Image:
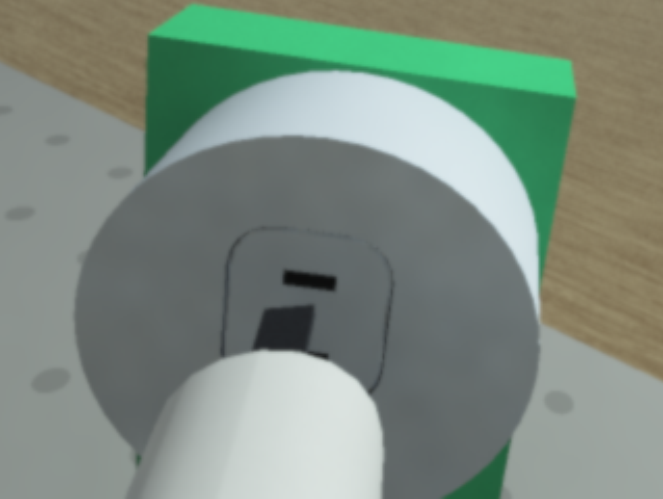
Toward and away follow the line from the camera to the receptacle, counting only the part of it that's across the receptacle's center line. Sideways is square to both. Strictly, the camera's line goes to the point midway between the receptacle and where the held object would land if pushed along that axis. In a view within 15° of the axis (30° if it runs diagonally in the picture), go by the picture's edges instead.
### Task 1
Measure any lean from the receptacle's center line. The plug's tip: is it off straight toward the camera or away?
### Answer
Away, by 4.2°.
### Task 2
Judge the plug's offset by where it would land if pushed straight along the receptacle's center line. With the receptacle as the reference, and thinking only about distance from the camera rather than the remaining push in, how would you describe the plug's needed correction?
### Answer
Closer to the camera
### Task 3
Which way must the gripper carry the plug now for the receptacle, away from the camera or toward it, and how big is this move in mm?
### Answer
Toward the camera, 0.7 mm.
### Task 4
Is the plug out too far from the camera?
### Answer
Yes
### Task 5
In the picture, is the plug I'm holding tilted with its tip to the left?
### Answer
Yes
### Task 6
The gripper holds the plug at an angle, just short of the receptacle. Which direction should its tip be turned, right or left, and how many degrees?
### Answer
Right, 6.3 degrees
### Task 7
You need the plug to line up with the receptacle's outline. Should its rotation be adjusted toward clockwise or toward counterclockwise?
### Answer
It should be adjusted toward clockwise.
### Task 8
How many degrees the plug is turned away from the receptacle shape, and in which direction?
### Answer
9.1° counterclockwise
